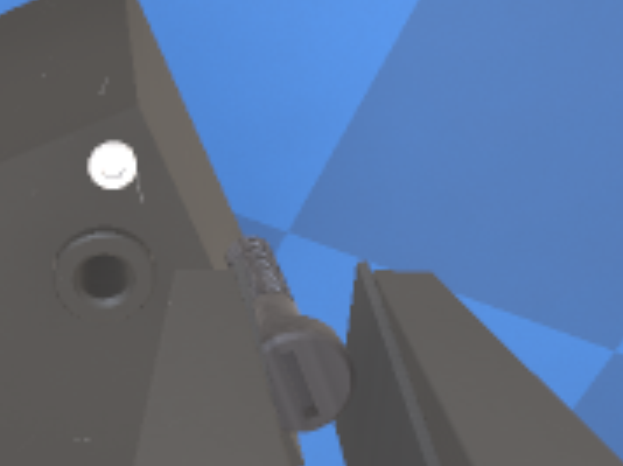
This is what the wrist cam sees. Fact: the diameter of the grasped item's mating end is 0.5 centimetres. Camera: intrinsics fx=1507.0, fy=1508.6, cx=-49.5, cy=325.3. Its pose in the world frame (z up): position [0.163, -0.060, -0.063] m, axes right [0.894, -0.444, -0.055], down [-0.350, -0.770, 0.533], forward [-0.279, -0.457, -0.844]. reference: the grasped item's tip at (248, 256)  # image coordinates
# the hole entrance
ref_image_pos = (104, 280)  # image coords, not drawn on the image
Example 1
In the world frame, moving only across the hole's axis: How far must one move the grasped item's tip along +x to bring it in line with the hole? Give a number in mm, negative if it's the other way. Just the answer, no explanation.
-19
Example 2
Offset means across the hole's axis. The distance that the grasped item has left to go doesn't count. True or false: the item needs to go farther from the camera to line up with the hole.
True
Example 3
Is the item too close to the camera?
Yes.
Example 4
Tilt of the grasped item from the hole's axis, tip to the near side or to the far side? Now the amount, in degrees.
Far side, 11°
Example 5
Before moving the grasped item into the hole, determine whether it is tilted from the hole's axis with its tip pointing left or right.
Left
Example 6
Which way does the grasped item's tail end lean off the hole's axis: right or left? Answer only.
Right
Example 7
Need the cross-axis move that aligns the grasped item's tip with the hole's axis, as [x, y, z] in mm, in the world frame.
[-18.5, -5.9, 0.0]
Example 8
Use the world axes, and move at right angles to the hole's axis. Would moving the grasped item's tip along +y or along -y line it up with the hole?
-y
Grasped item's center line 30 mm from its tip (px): (292, 367)
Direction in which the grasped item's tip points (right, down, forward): [0.06, -0.36, 0.93]
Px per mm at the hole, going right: 8.3
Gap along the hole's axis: 17 mm
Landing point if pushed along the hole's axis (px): (232, 182)
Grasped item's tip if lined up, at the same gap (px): (108, 359)
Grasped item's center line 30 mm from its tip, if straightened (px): (286, 424)
